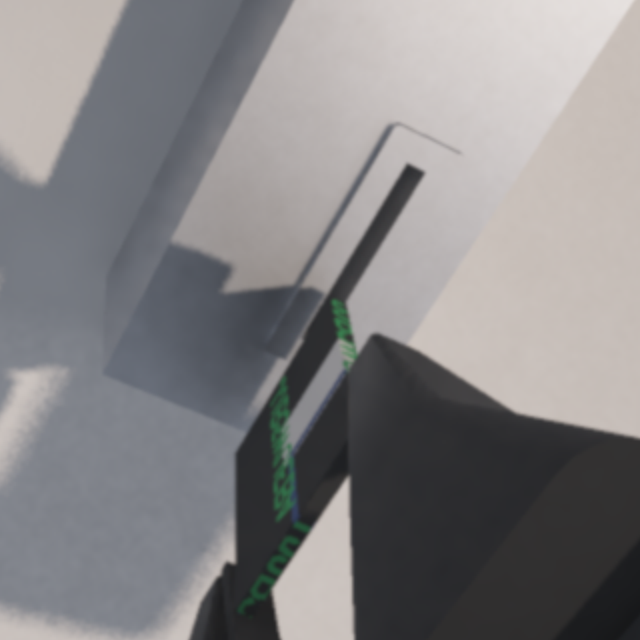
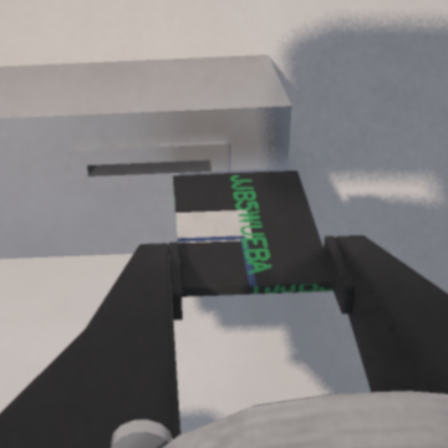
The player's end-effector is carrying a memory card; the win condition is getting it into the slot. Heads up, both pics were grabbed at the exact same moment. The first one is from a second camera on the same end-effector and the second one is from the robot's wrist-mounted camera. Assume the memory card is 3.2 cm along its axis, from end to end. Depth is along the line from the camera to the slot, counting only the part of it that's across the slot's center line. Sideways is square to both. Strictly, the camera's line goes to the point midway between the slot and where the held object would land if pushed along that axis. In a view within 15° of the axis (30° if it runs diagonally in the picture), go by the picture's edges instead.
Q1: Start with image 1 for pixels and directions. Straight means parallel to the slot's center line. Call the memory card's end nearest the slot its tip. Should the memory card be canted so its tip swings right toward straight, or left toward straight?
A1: Left
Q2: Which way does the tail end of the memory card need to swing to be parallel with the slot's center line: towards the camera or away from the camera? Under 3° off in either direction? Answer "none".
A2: Away
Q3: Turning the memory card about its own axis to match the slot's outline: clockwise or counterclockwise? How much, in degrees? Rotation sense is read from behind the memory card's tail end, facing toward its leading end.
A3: 0°
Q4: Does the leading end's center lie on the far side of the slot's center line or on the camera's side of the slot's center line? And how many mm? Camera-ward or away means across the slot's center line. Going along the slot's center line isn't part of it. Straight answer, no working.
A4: Far side, 10.7 mm
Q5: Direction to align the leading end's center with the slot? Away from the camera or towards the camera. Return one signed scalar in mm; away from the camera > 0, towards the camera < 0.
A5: -10.7
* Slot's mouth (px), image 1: [360, 258]
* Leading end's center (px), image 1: [288, 379]
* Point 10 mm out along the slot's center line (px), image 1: [376, 294]
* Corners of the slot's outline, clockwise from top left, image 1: [406, 162], [426, 172], [318, 346], [300, 338]
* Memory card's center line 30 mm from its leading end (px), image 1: [300, 517]
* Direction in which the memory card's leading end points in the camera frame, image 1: [0.08, -0.47, 0.88]
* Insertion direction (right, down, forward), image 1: [-0.01, -0.50, 0.86]
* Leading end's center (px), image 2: [234, 176]
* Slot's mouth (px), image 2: [149, 168]
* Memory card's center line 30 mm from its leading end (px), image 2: [255, 281]
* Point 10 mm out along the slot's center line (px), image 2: [149, 193]
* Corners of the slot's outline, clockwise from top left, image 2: [86, 165], [211, 159], [211, 171], [88, 176]
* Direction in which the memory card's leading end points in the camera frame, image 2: [-0.01, -0.58, 0.81]
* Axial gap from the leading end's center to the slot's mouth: 3.1 mm
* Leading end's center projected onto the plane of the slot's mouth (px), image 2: [233, 169]
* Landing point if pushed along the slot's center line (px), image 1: [285, 367]
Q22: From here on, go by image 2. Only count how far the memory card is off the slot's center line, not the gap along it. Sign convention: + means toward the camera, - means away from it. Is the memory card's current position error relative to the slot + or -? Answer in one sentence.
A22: The error is -.
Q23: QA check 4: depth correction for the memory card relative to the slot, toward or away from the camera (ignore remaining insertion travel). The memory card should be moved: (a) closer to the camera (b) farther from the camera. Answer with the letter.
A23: a
